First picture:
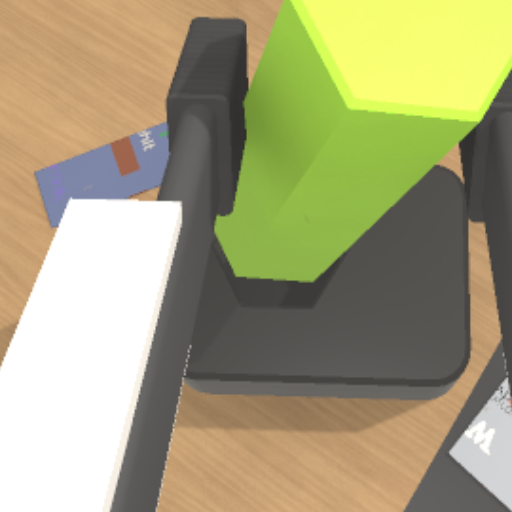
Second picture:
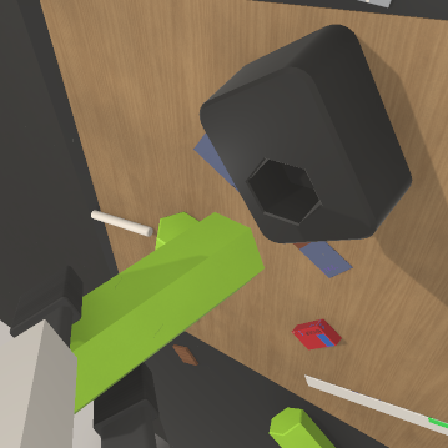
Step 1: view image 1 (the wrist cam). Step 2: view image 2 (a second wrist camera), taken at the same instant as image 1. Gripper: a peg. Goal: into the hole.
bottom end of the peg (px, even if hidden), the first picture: (277, 214)
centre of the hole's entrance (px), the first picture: (280, 246)
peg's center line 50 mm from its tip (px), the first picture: (312, 161)
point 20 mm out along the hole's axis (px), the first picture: (276, 230)
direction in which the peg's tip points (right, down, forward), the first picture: [-0.22, 0.40, 0.89]
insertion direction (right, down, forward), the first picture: [0.00, 0.43, 0.90]
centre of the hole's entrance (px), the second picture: (282, 193)
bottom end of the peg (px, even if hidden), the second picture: (230, 249)
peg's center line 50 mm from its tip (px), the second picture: (158, 300)
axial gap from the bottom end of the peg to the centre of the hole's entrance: 48.9 mm
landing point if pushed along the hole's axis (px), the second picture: (284, 189)
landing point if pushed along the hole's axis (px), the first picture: (286, 256)
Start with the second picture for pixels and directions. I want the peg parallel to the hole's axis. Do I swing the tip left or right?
left
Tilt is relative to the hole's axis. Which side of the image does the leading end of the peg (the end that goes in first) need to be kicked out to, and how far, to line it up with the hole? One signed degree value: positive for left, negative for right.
10°
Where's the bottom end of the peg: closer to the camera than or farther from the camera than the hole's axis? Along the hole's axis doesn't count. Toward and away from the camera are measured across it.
closer
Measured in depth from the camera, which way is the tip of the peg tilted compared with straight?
Away from the camera
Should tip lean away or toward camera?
toward
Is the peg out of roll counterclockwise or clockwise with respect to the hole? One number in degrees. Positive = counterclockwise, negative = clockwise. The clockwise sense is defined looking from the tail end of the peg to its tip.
0
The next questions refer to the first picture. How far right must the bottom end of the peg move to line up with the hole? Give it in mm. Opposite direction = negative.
-2.0
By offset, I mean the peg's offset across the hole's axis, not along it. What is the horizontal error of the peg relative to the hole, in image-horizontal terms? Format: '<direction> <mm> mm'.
right 2.0 mm
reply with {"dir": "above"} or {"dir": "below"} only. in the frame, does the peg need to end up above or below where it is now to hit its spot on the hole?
{"dir": "above"}
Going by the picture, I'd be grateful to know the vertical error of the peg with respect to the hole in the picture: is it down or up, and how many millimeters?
Down, 2.9 mm
